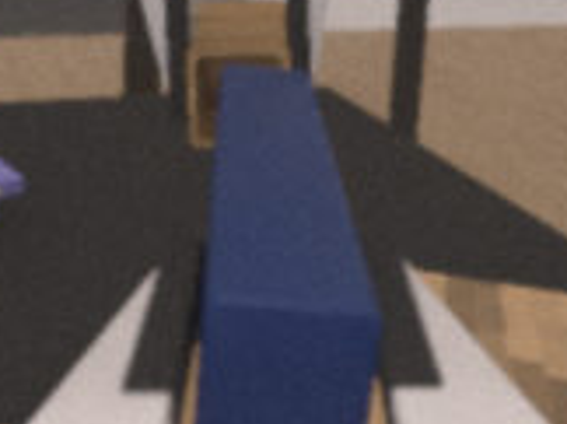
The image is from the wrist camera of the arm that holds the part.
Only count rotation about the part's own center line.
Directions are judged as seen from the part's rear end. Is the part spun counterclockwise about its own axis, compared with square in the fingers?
no

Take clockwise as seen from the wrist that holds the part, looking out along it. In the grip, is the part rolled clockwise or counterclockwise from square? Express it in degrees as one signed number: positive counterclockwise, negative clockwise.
-8.6
